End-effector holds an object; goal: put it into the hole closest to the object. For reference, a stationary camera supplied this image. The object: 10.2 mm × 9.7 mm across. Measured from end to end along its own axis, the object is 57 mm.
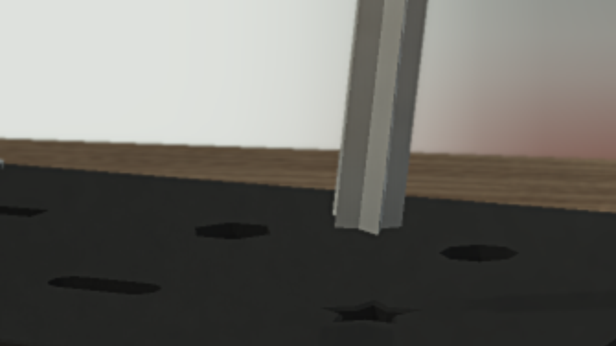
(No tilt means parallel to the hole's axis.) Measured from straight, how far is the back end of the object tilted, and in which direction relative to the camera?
5.0°, toward the camera

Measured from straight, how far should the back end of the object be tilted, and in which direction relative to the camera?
5.0°, away from the camera

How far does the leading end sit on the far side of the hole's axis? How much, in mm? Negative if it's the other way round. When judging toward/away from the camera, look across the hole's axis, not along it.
0.2

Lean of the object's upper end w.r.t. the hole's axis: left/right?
Right

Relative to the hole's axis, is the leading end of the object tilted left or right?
Left

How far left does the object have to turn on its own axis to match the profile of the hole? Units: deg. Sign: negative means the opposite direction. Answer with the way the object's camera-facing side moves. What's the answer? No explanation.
-8.7

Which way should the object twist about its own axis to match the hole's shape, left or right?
Right
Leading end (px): [364, 223]
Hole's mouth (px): [368, 312]

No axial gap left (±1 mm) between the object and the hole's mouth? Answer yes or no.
No
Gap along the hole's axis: 13.0 mm
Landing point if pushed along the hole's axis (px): [364, 312]
